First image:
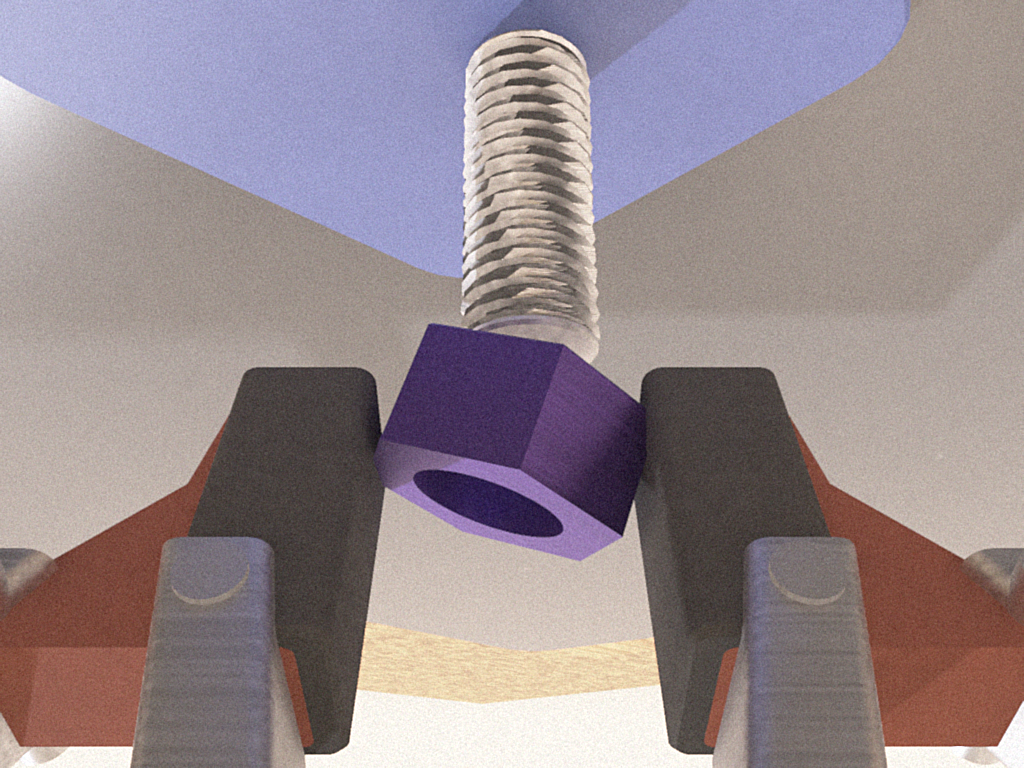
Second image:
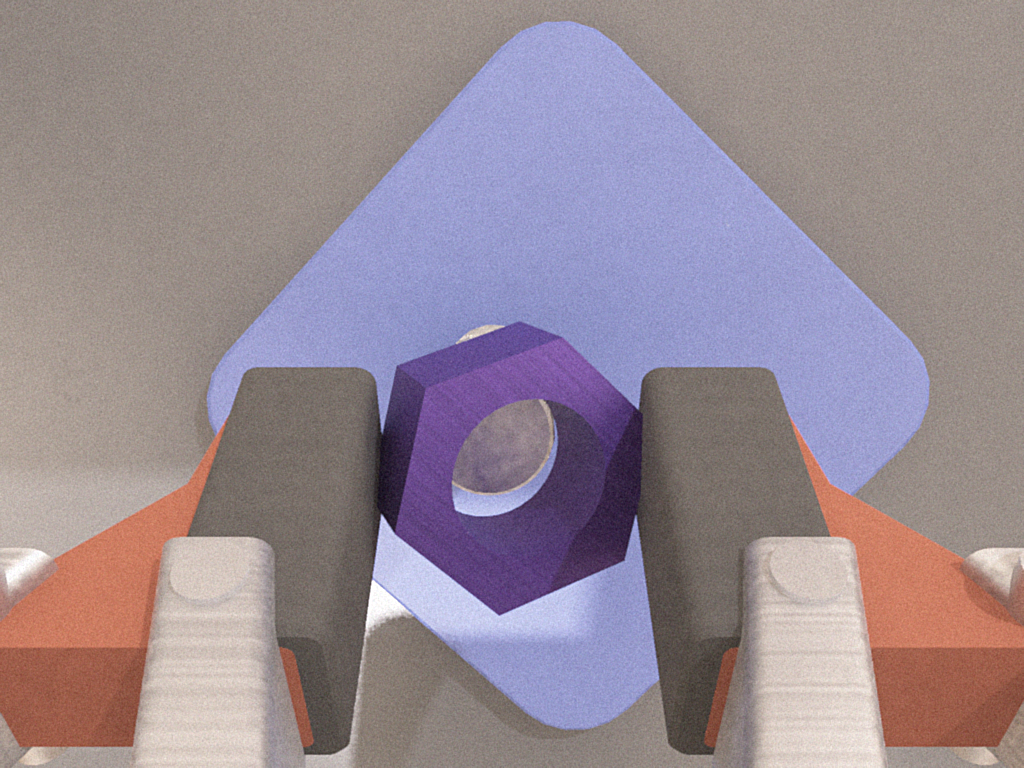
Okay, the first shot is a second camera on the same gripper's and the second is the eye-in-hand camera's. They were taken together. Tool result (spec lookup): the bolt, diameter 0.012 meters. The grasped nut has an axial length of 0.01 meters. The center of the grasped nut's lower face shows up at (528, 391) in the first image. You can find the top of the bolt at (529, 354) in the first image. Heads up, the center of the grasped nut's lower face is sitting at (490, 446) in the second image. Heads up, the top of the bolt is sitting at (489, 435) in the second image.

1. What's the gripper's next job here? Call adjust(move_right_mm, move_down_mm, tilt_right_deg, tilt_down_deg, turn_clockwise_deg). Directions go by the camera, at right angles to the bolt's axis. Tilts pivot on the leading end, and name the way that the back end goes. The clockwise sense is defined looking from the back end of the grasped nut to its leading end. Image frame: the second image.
adjust(-0.1, -0.1, -19, 0, 0)
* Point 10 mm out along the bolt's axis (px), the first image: (531, 467)
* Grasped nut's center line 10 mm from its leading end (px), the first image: (488, 502)
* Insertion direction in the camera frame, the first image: [0.00, -0.91, 0.41]
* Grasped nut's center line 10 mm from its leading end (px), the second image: (529, 478)
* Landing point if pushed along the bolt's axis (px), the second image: (490, 436)
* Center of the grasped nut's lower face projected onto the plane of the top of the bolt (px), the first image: (528, 353)
